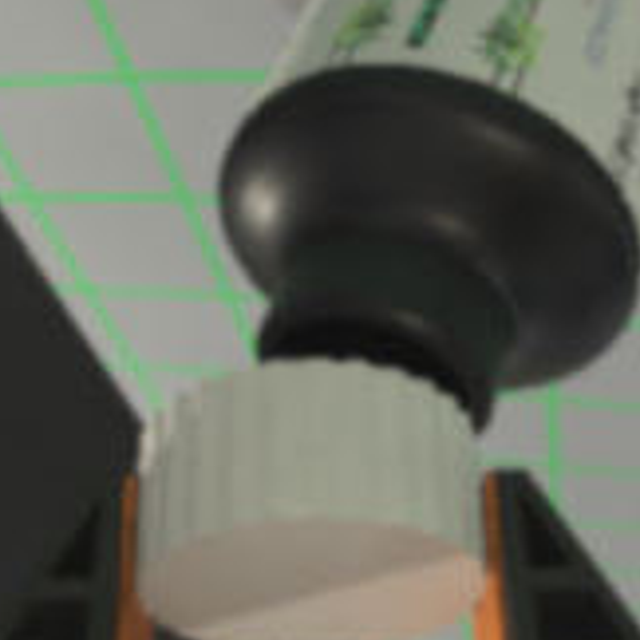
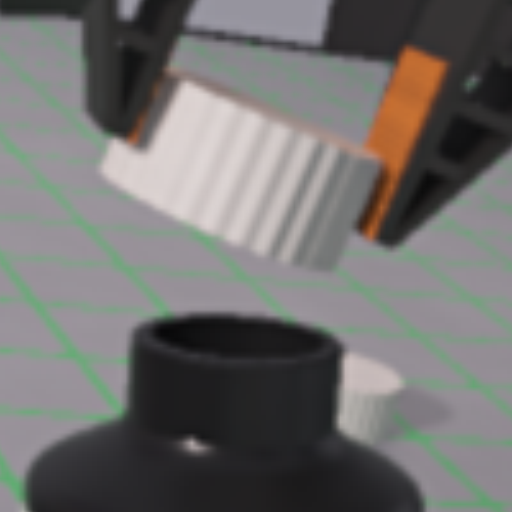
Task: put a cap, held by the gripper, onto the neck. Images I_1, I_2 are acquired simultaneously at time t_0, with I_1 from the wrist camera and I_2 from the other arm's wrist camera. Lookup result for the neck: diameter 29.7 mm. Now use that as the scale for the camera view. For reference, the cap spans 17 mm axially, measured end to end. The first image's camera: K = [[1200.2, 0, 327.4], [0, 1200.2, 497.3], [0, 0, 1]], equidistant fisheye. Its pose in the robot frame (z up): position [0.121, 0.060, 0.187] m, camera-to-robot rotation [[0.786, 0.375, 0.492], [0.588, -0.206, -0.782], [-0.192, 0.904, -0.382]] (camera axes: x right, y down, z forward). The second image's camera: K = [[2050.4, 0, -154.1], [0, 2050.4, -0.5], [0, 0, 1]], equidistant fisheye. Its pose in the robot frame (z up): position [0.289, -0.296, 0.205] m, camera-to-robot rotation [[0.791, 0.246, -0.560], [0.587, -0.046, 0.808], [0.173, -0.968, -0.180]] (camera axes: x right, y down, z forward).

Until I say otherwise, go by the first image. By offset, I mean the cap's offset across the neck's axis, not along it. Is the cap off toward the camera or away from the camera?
toward the camera
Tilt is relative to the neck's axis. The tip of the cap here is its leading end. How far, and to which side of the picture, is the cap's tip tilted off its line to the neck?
20° to the left
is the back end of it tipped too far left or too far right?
right
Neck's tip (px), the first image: [370, 384]
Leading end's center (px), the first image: [308, 452]
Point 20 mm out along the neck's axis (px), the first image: [315, 527]
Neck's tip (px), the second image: [237, 337]
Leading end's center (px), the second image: [217, 219]
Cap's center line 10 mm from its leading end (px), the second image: [246, 153]
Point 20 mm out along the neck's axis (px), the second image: [248, 193]
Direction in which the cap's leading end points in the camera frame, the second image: [-0.38, 0.92, 0.09]
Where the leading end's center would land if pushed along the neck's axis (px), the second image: [210, 324]
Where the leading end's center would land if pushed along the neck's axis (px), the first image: [352, 345]
